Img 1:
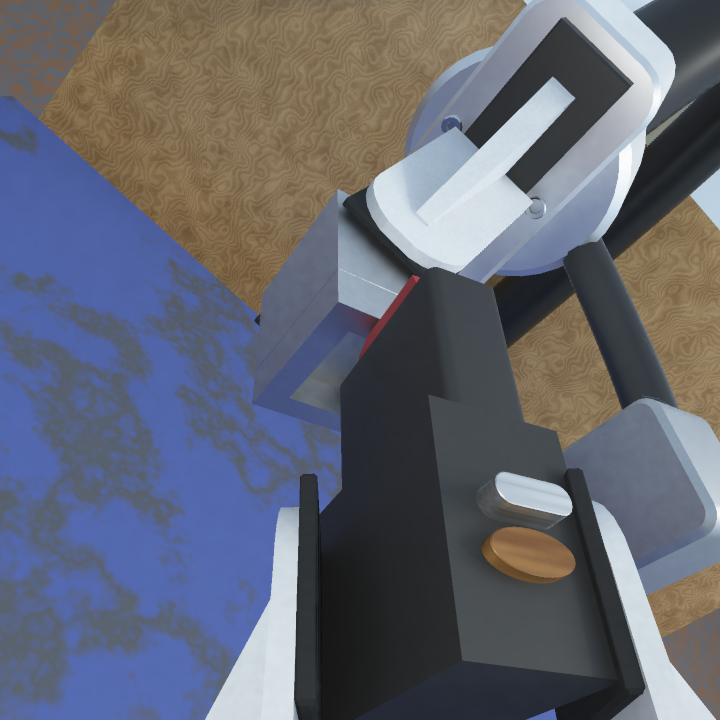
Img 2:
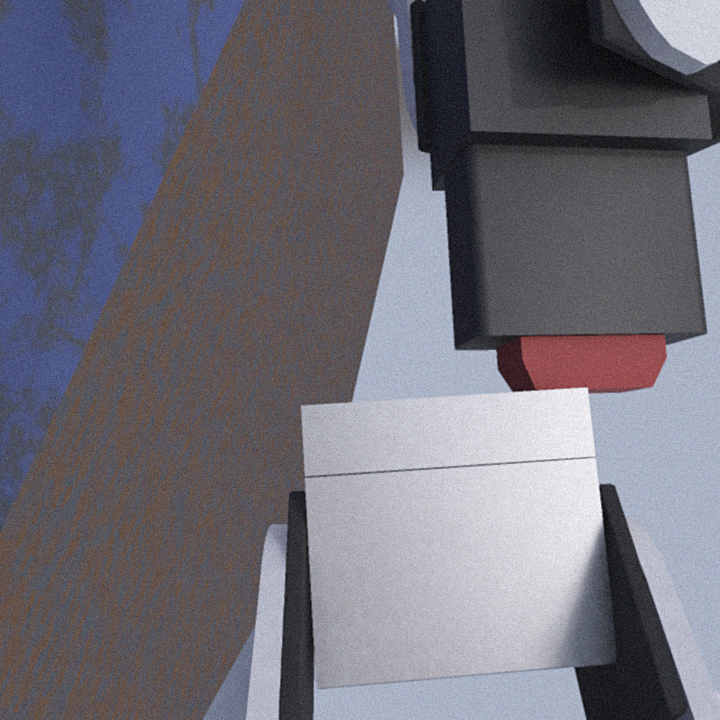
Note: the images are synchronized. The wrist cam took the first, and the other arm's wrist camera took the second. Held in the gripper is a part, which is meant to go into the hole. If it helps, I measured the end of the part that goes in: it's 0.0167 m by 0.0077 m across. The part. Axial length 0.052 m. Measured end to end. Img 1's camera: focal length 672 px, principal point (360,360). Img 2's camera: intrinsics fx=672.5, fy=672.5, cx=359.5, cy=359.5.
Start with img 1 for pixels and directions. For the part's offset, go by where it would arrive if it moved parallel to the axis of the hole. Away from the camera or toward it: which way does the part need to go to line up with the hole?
away
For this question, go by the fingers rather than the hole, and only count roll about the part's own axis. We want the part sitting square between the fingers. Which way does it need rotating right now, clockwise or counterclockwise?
It needs rotating counterclockwise, by 25°.
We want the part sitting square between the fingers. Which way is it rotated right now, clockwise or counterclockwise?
Right now it's rotated clockwise, by 25°.
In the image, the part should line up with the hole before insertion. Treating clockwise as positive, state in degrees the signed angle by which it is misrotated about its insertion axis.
-6°
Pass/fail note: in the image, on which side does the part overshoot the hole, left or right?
Right
